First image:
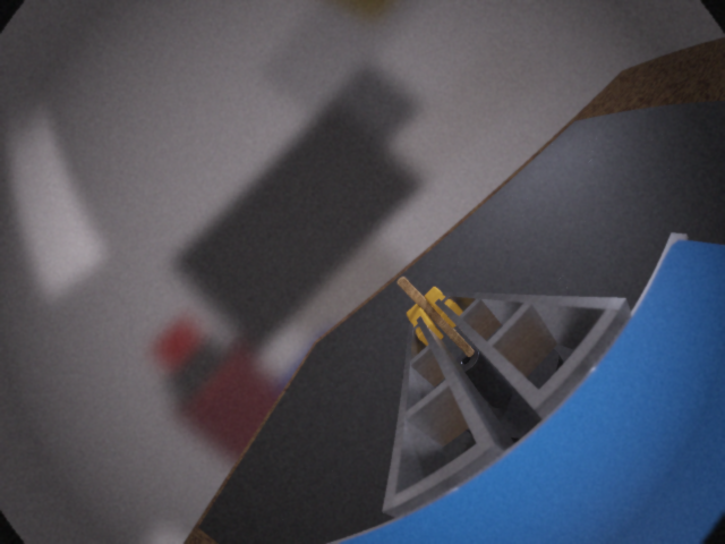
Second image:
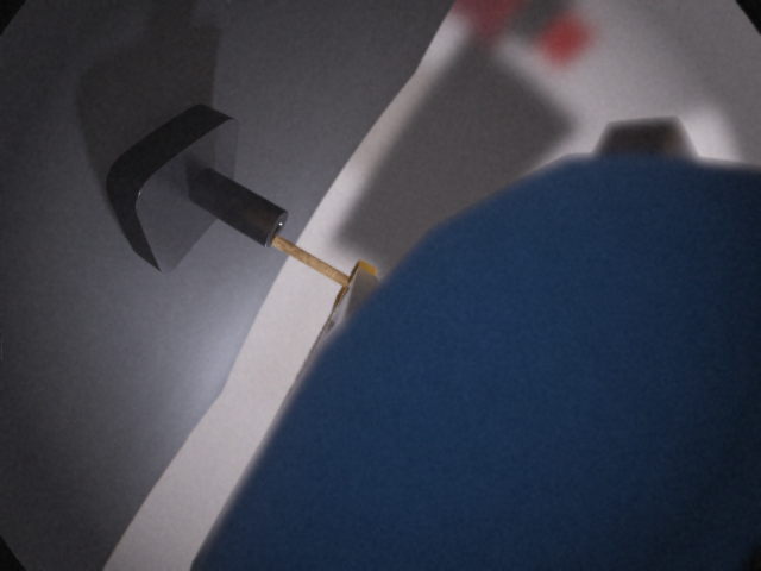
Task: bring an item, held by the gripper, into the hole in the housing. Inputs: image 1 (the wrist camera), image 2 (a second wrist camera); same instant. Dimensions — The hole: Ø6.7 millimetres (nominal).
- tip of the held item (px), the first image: [471, 354]
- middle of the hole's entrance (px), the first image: [465, 359]
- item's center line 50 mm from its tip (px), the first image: [423, 303]
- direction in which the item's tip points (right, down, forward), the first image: [0.71, 0.70, 0.11]
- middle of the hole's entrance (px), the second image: [277, 229]
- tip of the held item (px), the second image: [273, 239]
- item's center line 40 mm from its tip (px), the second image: [343, 279]
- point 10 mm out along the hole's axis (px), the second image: [294, 240]
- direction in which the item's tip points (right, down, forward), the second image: [-0.85, -0.49, -0.19]
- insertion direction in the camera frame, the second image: [-0.85, -0.49, -0.19]
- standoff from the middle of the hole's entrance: 0 mm
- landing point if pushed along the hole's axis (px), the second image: [273, 239]
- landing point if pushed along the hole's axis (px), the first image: [471, 354]
